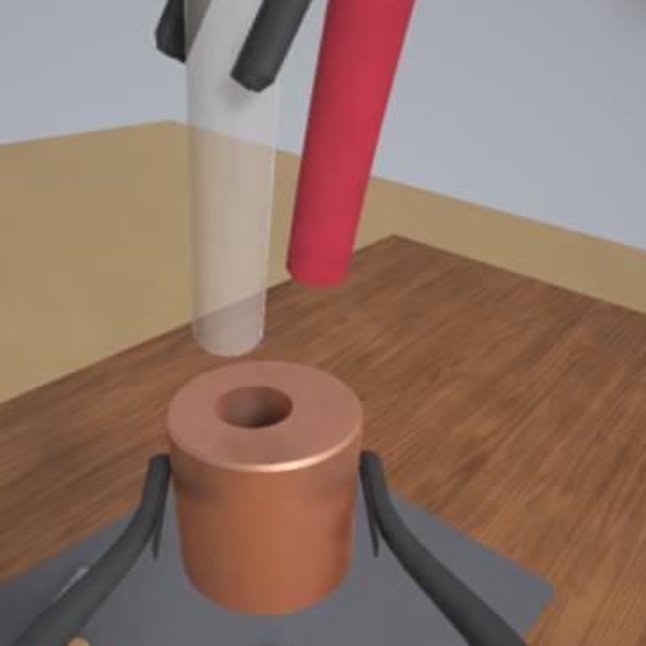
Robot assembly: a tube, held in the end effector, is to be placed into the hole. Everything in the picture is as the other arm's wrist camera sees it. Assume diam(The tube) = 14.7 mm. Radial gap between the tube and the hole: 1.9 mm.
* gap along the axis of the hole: 20 mm
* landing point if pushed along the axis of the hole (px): (232, 415)

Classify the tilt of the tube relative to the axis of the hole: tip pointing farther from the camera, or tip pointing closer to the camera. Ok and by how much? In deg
12° farther

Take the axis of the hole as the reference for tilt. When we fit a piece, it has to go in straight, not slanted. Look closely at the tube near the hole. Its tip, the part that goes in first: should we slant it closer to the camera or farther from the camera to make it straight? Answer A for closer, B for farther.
A
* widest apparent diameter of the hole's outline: 79 px
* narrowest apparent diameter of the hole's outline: 43 px

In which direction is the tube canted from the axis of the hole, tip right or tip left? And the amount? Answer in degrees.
4° left

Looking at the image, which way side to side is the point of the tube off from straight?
Left

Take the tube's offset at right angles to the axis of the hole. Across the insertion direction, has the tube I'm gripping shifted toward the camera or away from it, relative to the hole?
It has shifted toward the camera.

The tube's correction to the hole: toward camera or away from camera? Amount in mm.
Away from camera, 4 mm.
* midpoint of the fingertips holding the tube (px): (205, 69)
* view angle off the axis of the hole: 57°
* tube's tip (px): (227, 336)
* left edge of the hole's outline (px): (214, 407)
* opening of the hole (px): (253, 406)
